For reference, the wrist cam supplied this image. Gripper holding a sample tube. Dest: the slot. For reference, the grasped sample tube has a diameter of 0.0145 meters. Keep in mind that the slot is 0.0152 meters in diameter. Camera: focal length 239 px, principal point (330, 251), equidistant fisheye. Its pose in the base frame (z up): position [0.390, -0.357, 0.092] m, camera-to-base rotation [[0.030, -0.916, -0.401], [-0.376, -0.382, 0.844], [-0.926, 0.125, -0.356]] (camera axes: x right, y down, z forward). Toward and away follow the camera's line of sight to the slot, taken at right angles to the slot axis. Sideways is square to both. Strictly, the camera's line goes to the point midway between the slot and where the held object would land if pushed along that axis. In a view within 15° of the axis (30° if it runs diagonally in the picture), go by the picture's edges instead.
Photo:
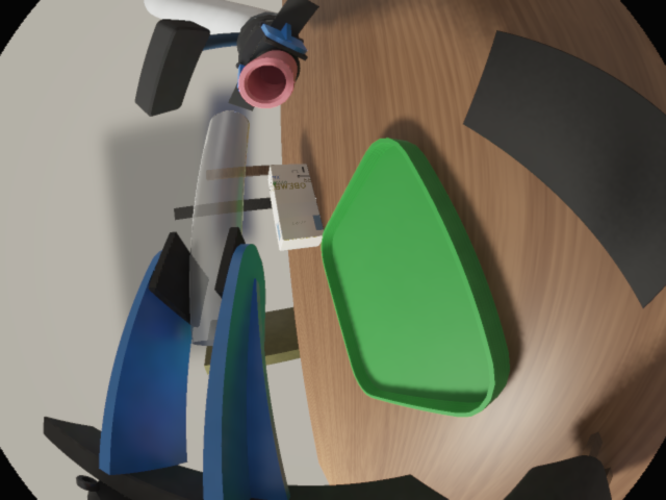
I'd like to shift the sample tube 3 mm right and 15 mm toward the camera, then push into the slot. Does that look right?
No. Swing the sample tube's rear end 16° left and 17° toward the camera, pivoting on its leading end. Then make that move, and push it straight in.
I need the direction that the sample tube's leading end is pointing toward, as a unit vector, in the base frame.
[0.79, 0.60, -0.12]
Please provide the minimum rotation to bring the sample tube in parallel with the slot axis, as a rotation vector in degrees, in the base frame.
[-2, 7, 22]
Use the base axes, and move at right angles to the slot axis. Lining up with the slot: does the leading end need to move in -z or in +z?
-z
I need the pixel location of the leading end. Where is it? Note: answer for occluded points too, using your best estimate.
(230, 124)
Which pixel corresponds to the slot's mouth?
(266, 83)
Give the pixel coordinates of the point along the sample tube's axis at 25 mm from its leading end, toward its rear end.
(220, 183)
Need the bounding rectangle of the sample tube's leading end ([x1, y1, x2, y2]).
[212, 110, 248, 135]
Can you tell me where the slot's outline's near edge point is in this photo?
(277, 68)
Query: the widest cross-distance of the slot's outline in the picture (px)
39
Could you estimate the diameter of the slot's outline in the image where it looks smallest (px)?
36
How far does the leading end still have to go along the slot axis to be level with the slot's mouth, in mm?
Unclear when looking along the axis: roughly 14 to 25 mm. A look from the side would settle it.
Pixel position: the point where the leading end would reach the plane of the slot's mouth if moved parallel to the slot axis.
(239, 109)
